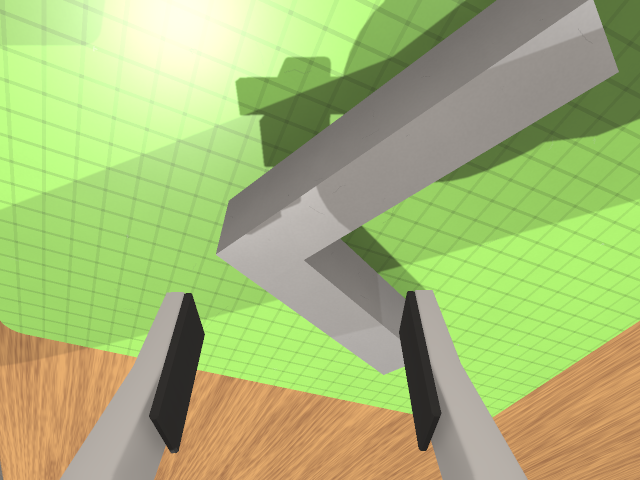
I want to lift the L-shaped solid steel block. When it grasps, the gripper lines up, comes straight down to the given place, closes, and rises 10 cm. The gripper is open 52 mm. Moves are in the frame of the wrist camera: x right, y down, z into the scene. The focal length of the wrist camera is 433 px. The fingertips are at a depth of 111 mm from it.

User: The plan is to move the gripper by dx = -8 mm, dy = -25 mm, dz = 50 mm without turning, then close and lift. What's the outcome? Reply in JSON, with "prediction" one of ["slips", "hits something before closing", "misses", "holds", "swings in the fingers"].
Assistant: {"prediction": "holds"}
